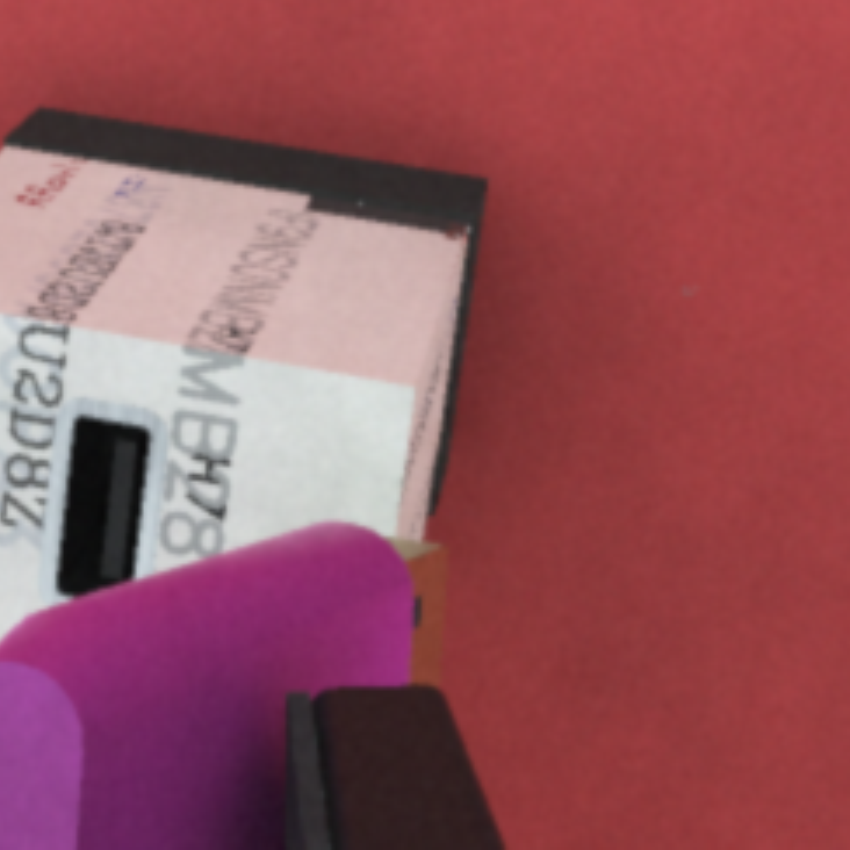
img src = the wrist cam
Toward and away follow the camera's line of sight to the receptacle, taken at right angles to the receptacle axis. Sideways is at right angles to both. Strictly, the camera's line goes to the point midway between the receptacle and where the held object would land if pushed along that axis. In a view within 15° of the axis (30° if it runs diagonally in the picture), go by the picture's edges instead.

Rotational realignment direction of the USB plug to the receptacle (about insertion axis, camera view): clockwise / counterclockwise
clockwise
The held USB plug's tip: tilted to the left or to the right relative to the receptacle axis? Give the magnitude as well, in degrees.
Right, 18 deg
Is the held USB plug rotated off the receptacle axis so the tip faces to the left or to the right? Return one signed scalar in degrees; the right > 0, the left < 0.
18
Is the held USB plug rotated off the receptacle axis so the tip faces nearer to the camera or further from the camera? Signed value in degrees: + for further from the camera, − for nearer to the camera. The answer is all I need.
8
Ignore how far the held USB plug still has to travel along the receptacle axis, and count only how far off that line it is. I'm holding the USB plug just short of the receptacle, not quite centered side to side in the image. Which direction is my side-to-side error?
Rightward.
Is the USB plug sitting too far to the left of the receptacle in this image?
No
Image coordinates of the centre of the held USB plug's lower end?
(409, 635)
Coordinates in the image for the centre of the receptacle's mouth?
(102, 511)
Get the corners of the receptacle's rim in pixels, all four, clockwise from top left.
(74, 413), (152, 427), (131, 609), (54, 594)
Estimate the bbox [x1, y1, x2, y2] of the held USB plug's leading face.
[369, 535, 450, 737]
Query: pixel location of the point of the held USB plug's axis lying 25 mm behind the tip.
(253, 707)
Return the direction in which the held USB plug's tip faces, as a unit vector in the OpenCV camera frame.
[0.45, 0.07, 0.89]
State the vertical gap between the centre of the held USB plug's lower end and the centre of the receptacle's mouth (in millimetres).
2.9 mm
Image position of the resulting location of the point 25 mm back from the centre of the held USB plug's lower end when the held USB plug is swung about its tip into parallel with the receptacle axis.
(360, 828)
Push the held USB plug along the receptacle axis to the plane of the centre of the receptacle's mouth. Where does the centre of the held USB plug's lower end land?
(414, 616)
